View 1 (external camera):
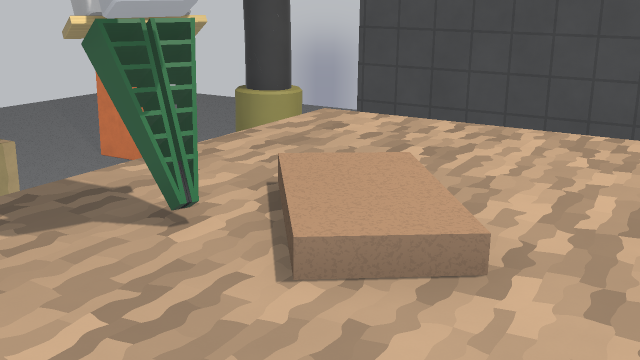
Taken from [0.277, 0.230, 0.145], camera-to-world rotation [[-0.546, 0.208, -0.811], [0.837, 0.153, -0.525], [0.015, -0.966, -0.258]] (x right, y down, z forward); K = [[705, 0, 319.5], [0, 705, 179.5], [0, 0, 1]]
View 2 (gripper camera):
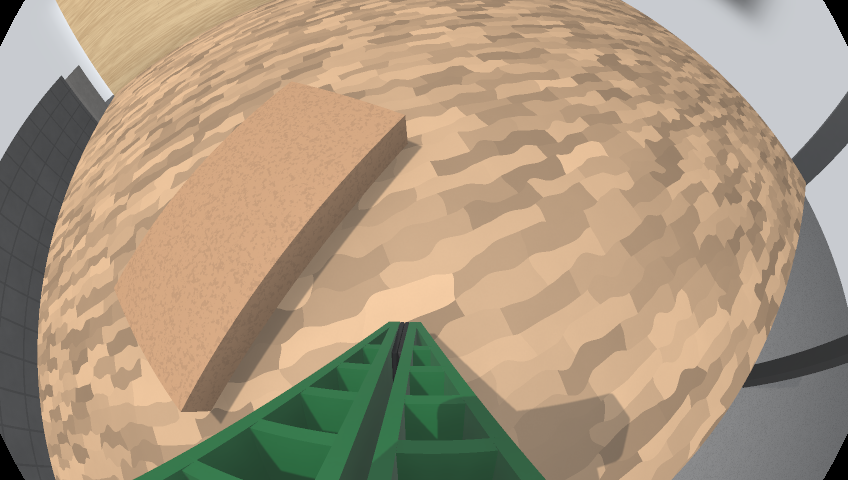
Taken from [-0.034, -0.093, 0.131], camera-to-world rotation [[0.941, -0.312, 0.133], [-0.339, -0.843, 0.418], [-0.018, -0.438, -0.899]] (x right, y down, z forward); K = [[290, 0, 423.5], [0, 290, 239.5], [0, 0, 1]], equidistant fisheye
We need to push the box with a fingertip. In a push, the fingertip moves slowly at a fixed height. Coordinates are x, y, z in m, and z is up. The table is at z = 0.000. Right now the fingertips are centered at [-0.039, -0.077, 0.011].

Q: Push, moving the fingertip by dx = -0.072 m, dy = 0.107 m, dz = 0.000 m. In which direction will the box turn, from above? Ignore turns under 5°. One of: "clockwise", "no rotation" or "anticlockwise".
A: anticlockwise
